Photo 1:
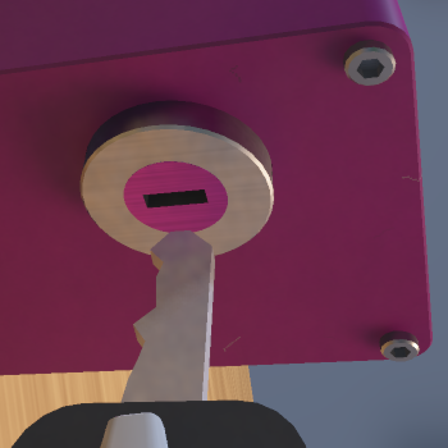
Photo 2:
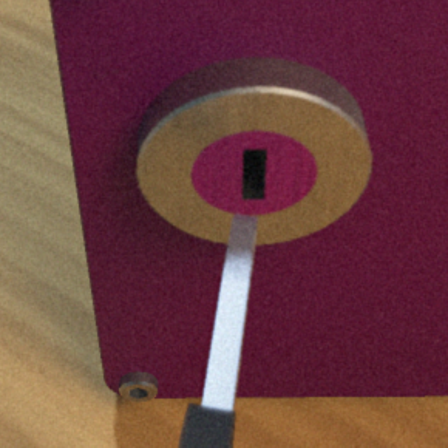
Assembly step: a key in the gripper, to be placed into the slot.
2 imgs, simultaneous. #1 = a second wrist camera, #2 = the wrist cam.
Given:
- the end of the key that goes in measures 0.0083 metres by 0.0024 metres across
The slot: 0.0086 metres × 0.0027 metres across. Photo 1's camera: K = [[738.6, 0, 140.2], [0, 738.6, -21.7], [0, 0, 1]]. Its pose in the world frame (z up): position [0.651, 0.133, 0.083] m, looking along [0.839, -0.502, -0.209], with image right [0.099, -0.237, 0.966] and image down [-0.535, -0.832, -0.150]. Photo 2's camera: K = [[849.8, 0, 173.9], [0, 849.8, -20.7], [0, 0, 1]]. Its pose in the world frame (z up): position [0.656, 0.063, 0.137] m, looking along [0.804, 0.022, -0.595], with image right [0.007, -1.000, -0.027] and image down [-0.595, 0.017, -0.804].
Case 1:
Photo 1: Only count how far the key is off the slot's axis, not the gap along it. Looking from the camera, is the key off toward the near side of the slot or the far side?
Near side
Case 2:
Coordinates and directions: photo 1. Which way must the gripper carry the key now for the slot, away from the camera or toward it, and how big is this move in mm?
Away from the camera, 1.8 mm.
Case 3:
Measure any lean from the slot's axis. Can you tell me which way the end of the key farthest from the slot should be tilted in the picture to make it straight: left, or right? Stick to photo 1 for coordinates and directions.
Right
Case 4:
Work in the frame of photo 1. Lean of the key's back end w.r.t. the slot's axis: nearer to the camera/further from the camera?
Nearer
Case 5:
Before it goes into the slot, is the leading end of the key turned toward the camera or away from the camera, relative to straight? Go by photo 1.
away
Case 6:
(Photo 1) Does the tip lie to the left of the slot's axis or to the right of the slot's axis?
Right
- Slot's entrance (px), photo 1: (175,198)
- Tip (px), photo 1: (182,238)
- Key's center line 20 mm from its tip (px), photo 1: (165,376)
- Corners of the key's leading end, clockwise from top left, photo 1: (170,231), (190,230), (193,245), (174,246)
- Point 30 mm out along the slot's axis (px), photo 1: (158,427)
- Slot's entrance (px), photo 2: (254,174)
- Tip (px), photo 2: (245,223)
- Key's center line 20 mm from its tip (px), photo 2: (218,411)
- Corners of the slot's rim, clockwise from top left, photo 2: (242,148), (267,148), (264,199), (241,199)
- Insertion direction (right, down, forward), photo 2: [0.01, -0.59, 0.80]
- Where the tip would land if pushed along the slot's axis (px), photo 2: (241,165)
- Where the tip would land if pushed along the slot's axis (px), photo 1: (185,190)
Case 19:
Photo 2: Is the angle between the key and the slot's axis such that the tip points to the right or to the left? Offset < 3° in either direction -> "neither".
Right
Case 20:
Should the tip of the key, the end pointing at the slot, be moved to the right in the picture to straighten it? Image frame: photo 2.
No
